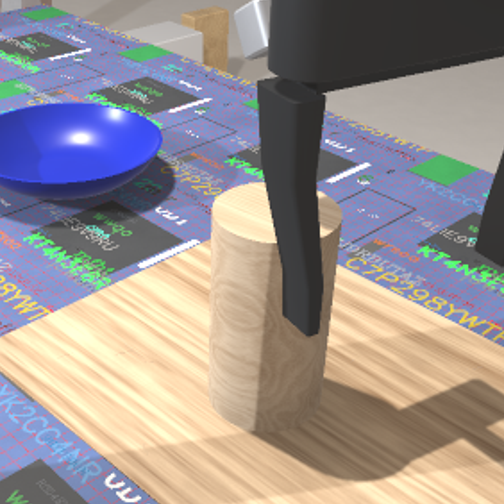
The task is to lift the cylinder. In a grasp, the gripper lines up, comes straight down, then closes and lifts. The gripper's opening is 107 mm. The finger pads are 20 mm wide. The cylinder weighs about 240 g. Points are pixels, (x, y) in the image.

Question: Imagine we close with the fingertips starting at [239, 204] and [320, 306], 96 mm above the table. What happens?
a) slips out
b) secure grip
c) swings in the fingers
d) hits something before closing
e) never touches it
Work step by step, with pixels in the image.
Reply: Way in: clear.
The fingers overlap it by 23 mm from their tips.
Width at the pads: 64 mm
Once gripped, the pads press on it head-on.
Weight: about 240 g
Center of mass: [270, 308], 1 mm horizontally from the middle of where it's gripped
The pads can hold that.
Answer: b
